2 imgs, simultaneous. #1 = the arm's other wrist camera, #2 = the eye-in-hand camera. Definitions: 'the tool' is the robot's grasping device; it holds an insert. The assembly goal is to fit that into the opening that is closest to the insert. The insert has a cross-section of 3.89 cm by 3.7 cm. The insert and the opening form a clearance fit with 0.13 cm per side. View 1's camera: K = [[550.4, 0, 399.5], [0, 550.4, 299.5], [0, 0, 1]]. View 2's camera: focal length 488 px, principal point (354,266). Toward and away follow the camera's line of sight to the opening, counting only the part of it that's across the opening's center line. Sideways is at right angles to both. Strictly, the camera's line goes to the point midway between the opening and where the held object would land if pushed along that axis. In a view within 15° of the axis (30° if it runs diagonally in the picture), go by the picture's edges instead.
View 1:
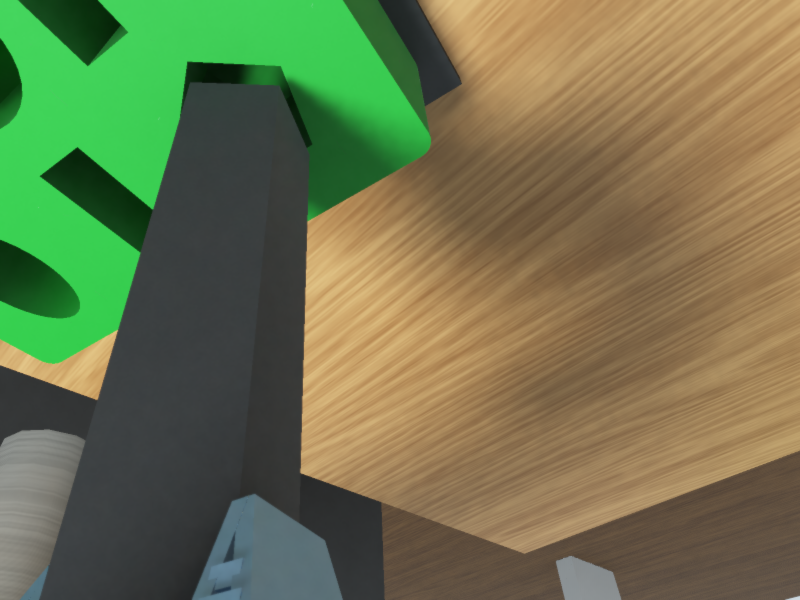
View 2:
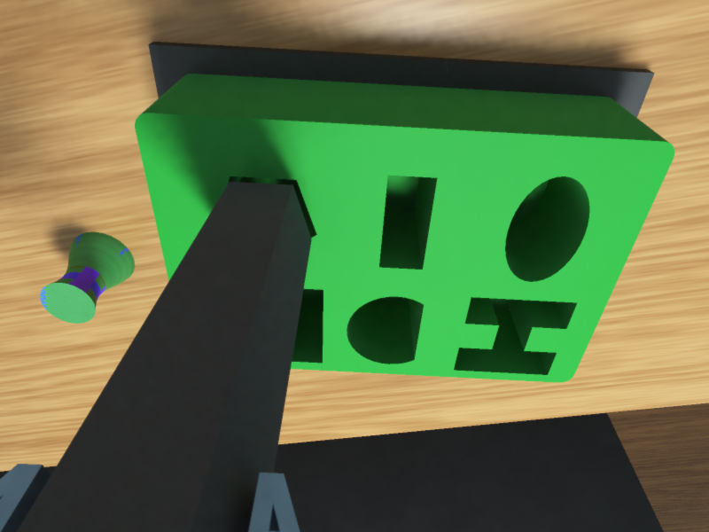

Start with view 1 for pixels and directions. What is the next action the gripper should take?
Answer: Tilt the insert's tail end 4° left and 4° towards the camera, pivoting on its tip. Shift the insert 1.1 mm left. Then push it straight in.
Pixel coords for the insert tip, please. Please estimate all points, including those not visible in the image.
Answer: (243,133)
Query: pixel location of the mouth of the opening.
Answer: (242,122)
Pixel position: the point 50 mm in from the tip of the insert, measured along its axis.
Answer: (224,251)
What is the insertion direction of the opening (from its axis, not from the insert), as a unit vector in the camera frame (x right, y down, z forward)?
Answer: [-0.06, -0.72, 0.69]
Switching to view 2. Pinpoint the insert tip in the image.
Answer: (263,221)
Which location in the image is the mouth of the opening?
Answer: (265,217)
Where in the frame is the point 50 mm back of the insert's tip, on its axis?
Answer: (237,290)
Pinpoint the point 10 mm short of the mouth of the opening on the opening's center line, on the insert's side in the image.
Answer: (261,230)
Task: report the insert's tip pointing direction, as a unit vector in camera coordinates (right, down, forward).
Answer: [0.00, -0.51, 0.86]
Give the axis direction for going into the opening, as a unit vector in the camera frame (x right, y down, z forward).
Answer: [0.03, -0.59, 0.81]
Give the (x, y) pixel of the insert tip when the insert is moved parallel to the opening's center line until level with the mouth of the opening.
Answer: (265,215)
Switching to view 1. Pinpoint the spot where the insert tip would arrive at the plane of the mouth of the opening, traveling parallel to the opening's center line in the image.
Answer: (245,125)
